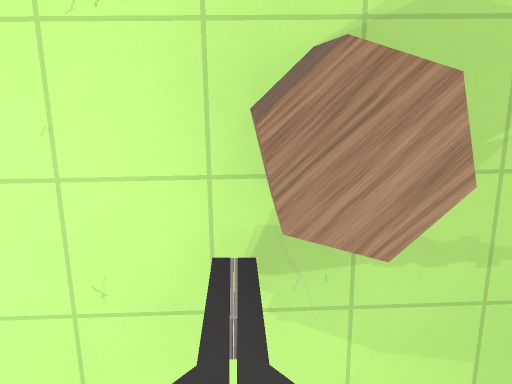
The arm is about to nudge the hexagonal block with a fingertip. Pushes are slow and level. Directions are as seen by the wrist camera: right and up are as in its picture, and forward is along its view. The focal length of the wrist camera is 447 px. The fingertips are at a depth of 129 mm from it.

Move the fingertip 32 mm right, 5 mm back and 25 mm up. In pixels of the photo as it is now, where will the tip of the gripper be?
(350, 193)

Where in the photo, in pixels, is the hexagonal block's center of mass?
(347, 142)

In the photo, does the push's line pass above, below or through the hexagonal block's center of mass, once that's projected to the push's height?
Below it

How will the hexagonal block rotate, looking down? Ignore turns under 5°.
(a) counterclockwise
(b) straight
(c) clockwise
a
